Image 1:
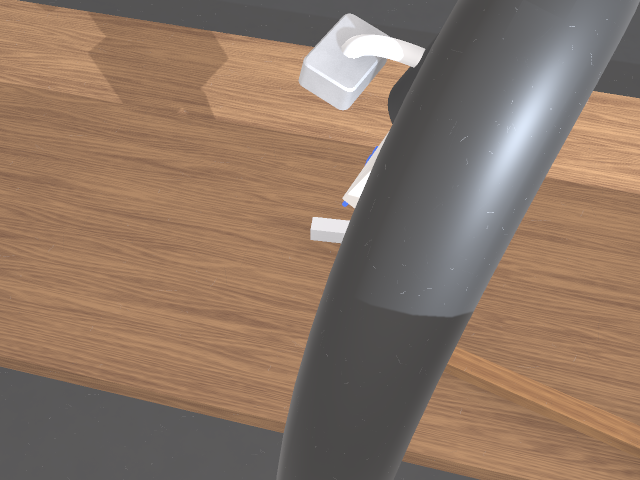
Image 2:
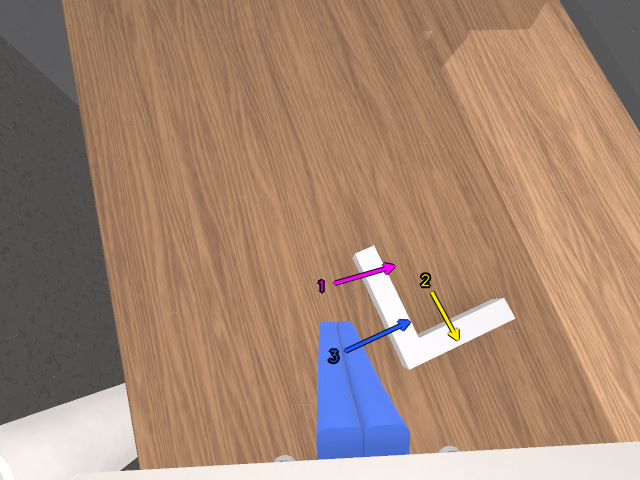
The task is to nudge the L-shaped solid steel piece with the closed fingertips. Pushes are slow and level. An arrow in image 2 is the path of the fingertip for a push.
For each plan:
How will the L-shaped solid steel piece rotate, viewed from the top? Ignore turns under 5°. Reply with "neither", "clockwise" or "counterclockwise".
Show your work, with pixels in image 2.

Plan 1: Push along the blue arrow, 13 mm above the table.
Center of mass: (420, 315)
Path: (346, 350) to (408, 322)
The line of the push goes through the center of mass.
That leaves almost no lever to turn it.
Answer: neither
